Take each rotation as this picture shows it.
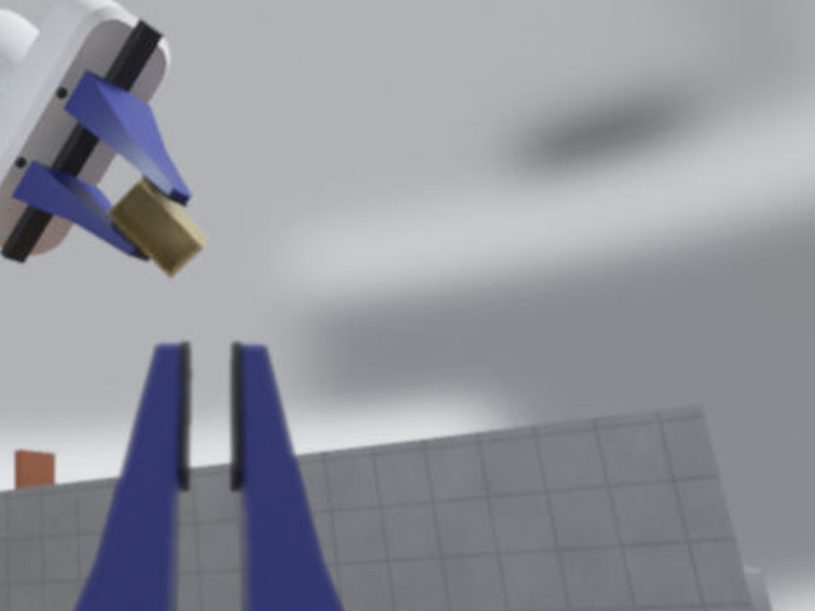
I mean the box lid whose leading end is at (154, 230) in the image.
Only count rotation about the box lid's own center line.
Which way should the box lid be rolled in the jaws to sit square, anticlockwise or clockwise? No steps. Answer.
Anticlockwise
